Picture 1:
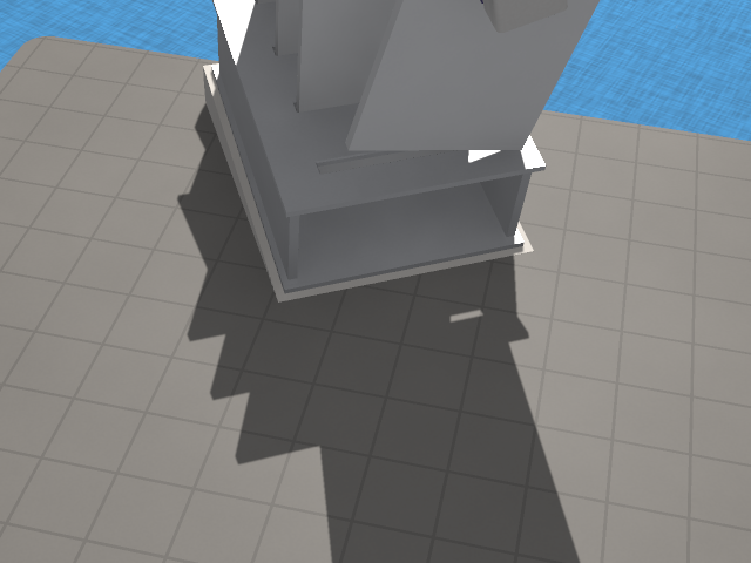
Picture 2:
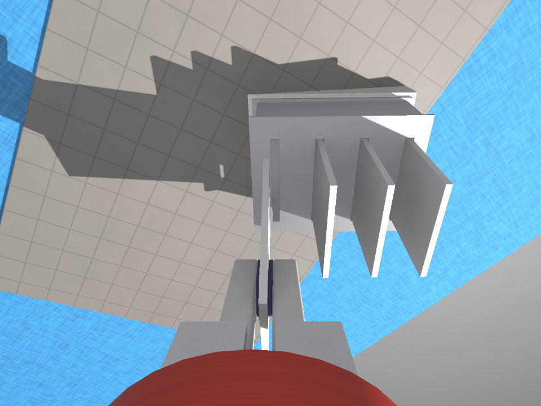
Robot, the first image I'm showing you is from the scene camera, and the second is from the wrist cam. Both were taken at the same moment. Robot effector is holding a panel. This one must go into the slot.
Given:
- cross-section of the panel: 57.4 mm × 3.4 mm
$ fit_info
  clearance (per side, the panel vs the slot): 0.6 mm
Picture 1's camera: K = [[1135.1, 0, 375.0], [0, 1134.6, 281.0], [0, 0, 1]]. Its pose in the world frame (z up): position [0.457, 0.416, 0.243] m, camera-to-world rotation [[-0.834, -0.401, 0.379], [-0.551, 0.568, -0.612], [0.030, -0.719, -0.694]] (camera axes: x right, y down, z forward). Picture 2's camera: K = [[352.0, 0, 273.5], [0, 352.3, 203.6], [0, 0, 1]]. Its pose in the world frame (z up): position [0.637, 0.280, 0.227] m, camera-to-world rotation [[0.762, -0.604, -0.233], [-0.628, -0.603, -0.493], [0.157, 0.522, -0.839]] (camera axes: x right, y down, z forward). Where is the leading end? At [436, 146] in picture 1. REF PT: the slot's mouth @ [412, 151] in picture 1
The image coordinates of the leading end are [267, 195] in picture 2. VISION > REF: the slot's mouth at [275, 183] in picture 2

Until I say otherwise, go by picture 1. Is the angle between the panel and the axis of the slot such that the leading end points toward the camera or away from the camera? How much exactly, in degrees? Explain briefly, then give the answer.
Leading end at [436, 146]
30 mm back along its center line: [470, 69]
If it were straight, that would be at [448, 70]
The difference has a component of 6.2 px away from the camera
At about 2.42 px/mm, that's 6.2 / 2.42 = 2.6 mm
Its tail end leans asin(2.6 / 30) = 5° that way, so its leading end points toward the camera
So: Toward, 5 deg
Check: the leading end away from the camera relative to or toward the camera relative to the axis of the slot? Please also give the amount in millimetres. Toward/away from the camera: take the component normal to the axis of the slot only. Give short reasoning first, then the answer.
Picture 1: leading end at [436, 146], slot at [412, 151]
Picture 2: leading end at [267, 195], slot at [275, 183]
Let g be the gap along the axis, d the offset away from picture 1's camera, and s the offset to the right in picture 1
s ≈ 6.9 mm
In picture 1 it looks 2.4 mm out along the axis: 0.7 g + 0.71 d - 0.01 s = 2.4
In picture 2 it looks -5.3 mm across the axis (right is positive): 0.9 d - 0.43 s = -5.3
Solving: g = 6.2 mm, d = -2.6 mm
So: Toward, 2.6 mm
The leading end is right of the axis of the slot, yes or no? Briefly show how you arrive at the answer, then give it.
Leading end at [436, 146], slot at [412, 151]
Gap along the axis ≈ 6.2 mm
Pushed straight in, it lands at [433, 161]
Its miss has a component of 22.8 px right
Scale that way ≈ 3.31 px/mm
Offset = 22.8 / 3.31 = 6.9 mm
So: Yes
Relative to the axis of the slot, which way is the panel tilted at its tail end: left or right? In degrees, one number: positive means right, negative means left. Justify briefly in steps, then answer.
Leading end at [436, 146]
30 mm back along its center line: [470, 69]
If it were straight, that would be at [448, 70]
The difference has a component of 21.1 px right
At about 3.61 px/mm, that's 21.1 / 3.61 = 5.8 mm
Its tail end leans asin(5.8 / 30) = 11° that way, so its leading end points left
So: 11
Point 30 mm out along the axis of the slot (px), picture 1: [422, 77]
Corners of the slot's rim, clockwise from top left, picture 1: [316, 162], [498, 130], [504, 141], [320, 173]
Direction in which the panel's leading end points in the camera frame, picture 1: [-0.28, 0.63, 0.72]
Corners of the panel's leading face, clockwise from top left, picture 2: [263, 158], [269, 158], [270, 226], [265, 226]
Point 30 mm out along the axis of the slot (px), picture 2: [275, 209]
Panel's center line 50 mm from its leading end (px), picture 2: [265, 260]
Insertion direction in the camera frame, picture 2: [0.00, -0.53, 0.85]
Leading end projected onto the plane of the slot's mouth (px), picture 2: [267, 190]
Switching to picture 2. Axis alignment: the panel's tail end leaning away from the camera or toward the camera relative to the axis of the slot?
Away
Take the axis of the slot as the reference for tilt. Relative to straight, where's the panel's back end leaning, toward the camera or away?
It's leaning away from the camera.
